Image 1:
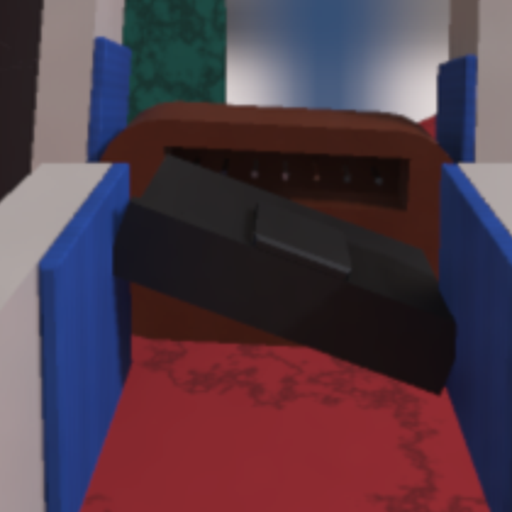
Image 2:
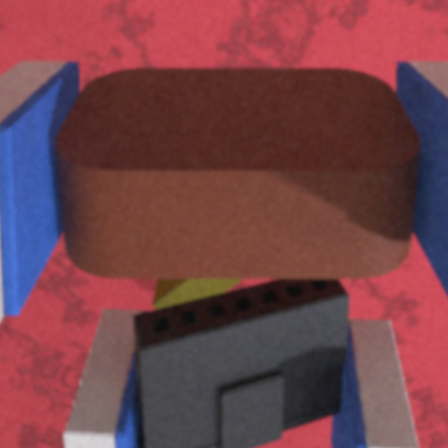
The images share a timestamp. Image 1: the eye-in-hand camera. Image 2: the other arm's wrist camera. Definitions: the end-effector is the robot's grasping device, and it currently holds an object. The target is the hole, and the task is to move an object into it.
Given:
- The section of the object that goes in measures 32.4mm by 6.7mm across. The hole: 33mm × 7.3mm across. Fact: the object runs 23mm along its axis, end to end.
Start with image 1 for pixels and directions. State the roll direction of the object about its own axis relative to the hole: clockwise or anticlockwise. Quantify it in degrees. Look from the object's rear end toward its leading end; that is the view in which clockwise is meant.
clockwise, 18°
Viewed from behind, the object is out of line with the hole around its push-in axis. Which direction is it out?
Clockwise
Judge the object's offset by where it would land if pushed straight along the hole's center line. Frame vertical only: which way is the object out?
Toward the bottom
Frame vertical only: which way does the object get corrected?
Toward the top
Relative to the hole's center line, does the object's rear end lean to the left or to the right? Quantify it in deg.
0°
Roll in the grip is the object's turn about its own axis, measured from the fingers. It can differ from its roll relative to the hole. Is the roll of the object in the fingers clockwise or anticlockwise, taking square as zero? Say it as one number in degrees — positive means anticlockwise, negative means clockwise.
-21
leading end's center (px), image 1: (285, 227)
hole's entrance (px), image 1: (285, 178)
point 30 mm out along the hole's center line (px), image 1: (286, 248)
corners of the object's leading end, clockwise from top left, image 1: (167, 153), (422, 248), (401, 300), (148, 205)
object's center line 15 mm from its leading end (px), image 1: (285, 269)
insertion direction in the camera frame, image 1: [0.01, -0.07, 1.00]
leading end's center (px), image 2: (243, 303)
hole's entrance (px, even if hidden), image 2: (243, 240)
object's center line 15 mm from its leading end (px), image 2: (243, 381)
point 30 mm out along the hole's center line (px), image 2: (243, 405)
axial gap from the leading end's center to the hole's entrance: 1.3 cm
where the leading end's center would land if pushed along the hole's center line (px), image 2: (243, 227)
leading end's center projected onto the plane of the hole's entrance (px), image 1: (284, 198)
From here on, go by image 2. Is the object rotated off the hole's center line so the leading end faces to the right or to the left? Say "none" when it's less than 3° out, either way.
none
